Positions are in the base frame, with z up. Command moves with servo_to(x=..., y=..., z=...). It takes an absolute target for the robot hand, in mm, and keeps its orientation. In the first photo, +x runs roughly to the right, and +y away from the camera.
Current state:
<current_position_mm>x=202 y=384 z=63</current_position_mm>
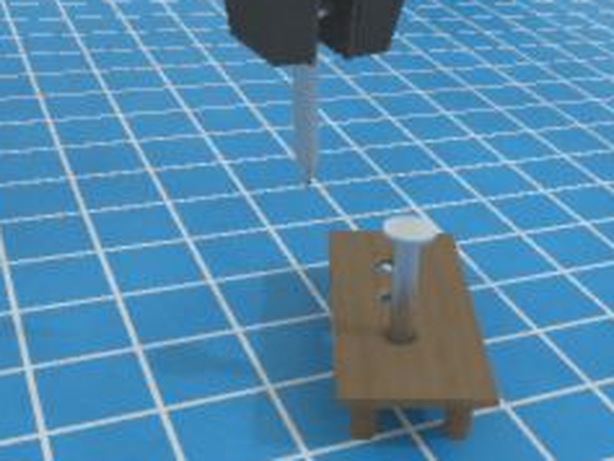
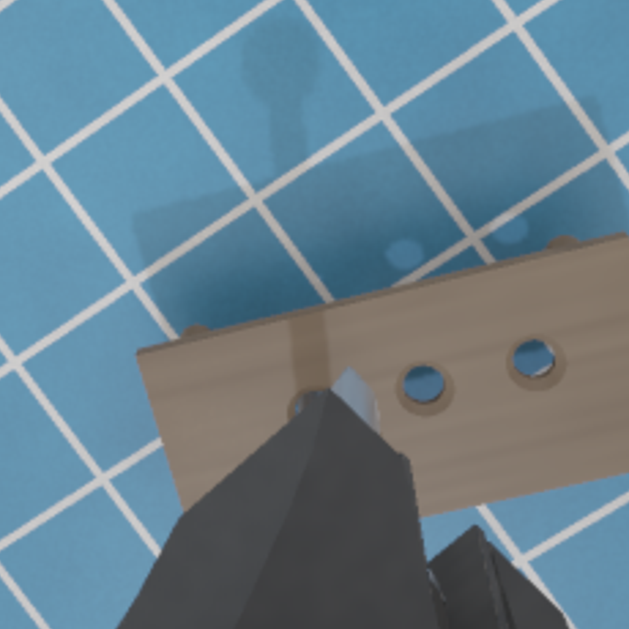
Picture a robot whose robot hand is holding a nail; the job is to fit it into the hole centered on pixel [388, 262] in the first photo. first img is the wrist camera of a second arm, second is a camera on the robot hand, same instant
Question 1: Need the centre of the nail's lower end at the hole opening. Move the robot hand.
servo_to(x=220, y=403, z=37)
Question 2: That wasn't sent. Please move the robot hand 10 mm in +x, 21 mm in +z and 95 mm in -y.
servo_to(x=212, y=289, z=84)
